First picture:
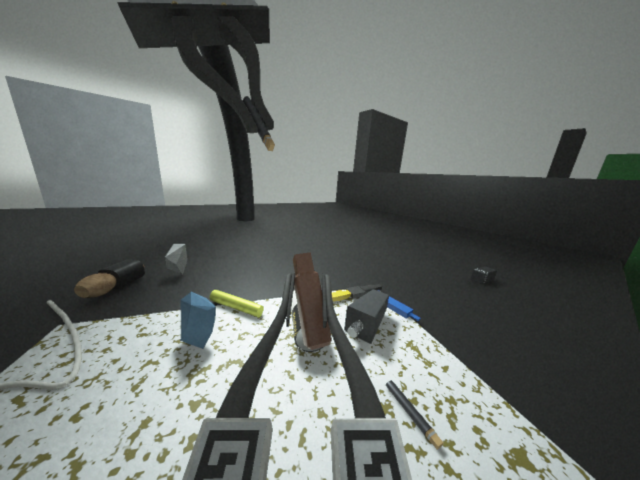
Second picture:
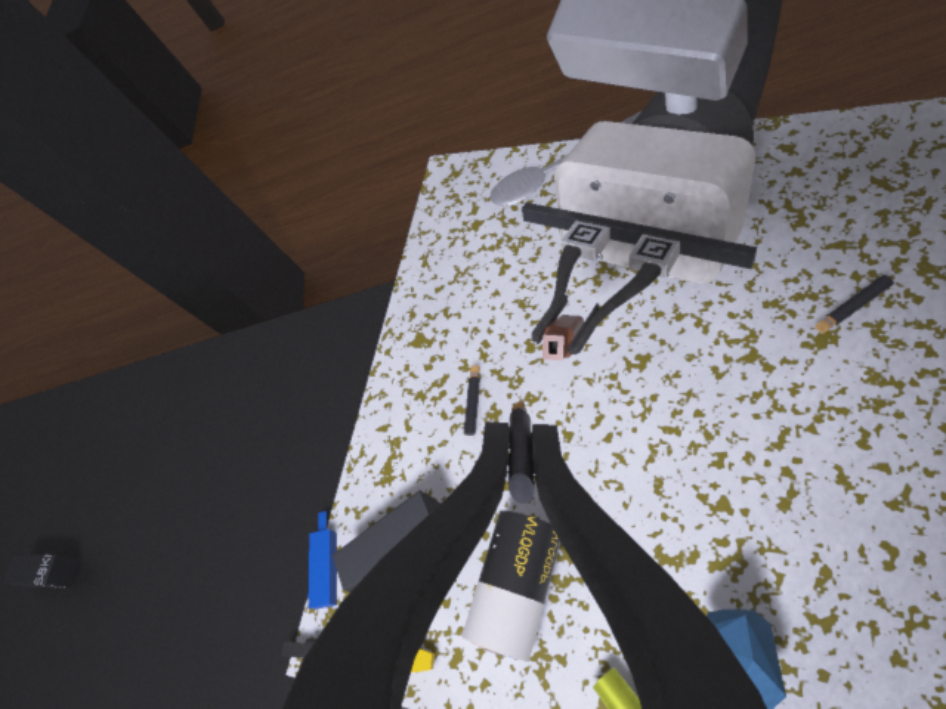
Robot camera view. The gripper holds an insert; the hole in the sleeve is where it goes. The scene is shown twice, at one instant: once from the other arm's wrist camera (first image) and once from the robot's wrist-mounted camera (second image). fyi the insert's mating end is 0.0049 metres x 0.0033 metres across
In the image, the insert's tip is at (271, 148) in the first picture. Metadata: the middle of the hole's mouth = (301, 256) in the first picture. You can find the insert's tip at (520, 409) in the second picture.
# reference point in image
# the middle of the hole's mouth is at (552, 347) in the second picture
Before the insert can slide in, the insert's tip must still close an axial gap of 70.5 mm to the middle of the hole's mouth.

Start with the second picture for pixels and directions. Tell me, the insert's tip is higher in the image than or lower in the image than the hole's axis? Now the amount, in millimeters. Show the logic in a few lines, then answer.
Tip at (520, 409), hole at (552, 347)
Gap along the axis ≈ 70.5 mm
Pushed straight in, it lands at (566, 354)
Its miss has a component of 5.4 px down in the image
Scale that way ≈ 2.56 px/mm
Offset = 5.4 / 2.56 = 2.1 mm
Final answer: lower, 2.1 mm
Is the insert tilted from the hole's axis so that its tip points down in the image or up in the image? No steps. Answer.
up
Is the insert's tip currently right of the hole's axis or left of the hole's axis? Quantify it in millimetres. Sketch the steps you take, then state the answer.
Tip at (520, 409), hole at (552, 347)
Gap along the axis ≈ 70.5 mm
Pushed straight in, it lands at (566, 354)
Its miss has a component of 13.5 px right
Scale that way ≈ 2.61 px/mm
Offset = 13.5 / 2.61 = 5.2 mm
Final answer: right, 5.2 mm
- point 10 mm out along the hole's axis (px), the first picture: (297, 237)
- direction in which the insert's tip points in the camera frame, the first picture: [0.45, 0.84, -0.29]
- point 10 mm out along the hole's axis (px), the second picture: (547, 353)
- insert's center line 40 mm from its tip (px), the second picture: (521, 480)
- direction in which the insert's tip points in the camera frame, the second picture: [0.07, -0.29, 0.96]
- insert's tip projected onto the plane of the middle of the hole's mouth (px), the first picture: (290, 258)
